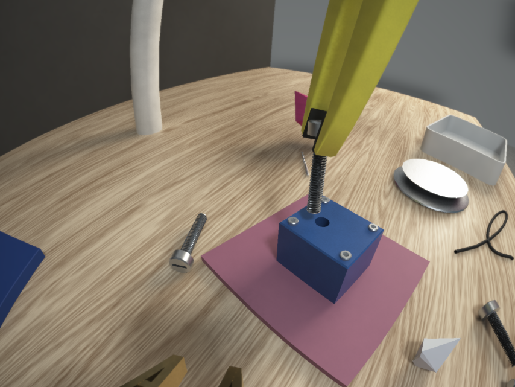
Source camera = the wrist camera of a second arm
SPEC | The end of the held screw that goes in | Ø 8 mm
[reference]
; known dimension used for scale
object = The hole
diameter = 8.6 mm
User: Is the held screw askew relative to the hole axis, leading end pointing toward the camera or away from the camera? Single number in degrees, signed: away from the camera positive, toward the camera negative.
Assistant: -13
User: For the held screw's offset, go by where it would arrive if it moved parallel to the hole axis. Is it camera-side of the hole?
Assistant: Yes.
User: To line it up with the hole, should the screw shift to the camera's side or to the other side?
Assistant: the other side
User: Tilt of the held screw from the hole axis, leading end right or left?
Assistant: Right
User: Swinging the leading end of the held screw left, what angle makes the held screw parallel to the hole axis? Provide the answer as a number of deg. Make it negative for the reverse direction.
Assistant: 3
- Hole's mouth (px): [322, 221]
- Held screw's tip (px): [313, 210]
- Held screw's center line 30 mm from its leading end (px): [319, 158]
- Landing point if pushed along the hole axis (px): [311, 221]
